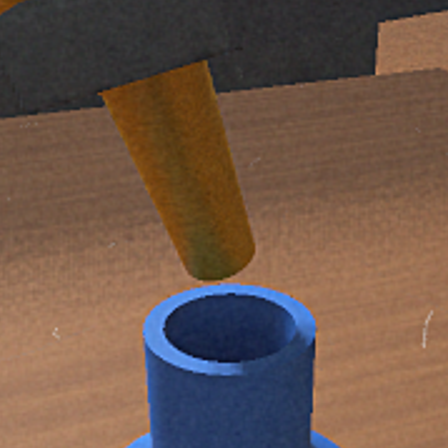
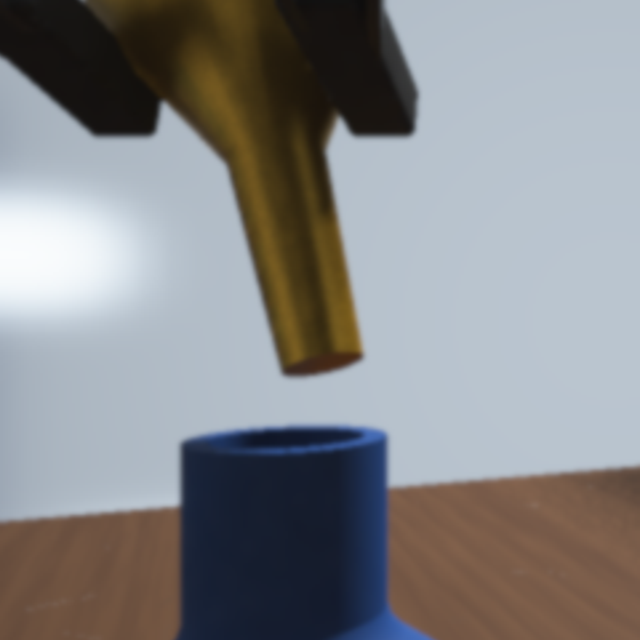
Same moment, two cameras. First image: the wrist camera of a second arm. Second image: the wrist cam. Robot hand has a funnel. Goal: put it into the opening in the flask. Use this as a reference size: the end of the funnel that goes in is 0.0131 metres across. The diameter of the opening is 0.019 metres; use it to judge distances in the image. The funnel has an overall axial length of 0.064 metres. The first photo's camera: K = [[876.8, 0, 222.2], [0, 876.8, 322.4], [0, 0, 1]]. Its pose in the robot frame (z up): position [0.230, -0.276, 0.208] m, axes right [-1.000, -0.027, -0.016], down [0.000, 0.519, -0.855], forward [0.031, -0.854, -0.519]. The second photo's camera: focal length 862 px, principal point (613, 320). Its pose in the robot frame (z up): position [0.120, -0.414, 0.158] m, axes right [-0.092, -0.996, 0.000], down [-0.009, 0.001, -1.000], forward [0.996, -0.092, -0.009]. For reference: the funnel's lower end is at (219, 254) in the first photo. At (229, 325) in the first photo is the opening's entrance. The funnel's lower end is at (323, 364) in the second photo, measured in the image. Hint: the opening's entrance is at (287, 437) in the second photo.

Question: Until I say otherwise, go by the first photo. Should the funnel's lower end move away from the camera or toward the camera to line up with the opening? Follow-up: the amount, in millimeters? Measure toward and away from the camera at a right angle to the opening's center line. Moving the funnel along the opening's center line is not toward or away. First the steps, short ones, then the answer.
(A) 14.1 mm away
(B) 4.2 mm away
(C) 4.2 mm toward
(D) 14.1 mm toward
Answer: The first photo: leading end at (219, 254), opening at (229, 325)
The second photo: leading end at (323, 364), opening at (287, 437)
Let g be the gap along the axis, d the offset away from the first photo's camera, and s the offset to the right in the first photo
s ≈ -1.3 mm
In the first photo it looks 10.1 mm out along the axis: 0.85 g + 0.52 d = 10.1
In the second photo it looks 4.4 mm across the axis (right is positive): 0.97 d - 0.23 s = 4.4
Solving: g = 9.3 mm, d = 4.2 mm
Answer: C
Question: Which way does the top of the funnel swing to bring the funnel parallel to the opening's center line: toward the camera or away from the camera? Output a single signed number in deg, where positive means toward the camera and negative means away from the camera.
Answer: -15
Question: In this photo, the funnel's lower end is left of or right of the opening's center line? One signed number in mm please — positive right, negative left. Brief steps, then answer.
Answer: Leading end at (219, 254), opening at (229, 325)
Gap along the axis ≈ 9.2 mm
Pushed straight in, it lands at (220, 311)
Its miss has a component of 8.6 px left
Scale that way ≈ 6.89 px/mm
Offset = 8.6 / 6.89 = 1.2 mm
Answer: -1.2
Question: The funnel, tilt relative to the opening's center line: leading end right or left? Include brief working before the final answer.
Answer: Leading end at (219, 254)
20 mm back along its center line: (177, 140)
If it were straight, that would be at (216, 117)
The difference has a component of 39.0 px left
At about 7.82 px/mm, that's 39.0 / 7.82 = 5.0 mm
Its top leans asin(5.0 / 20) = 14° that way, so its leading end points right
Answer: right
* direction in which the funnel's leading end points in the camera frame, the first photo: [0.26, 0.66, 0.70]
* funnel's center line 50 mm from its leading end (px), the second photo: (248, 30)
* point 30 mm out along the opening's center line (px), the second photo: (286, 202)
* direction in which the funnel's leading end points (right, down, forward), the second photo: [0.28, 0.94, -0.21]
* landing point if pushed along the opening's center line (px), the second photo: (323, 435)
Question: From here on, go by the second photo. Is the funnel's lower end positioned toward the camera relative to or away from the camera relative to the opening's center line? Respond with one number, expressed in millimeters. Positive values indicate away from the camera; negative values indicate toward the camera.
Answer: 0.3
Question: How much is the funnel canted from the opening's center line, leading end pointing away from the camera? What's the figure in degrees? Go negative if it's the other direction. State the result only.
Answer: -18
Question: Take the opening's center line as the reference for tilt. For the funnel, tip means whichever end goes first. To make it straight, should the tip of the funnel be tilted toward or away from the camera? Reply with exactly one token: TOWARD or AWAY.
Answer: AWAY
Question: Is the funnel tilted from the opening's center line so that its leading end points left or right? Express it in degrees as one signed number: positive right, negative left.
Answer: 11
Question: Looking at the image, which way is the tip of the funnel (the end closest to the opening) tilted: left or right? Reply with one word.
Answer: right
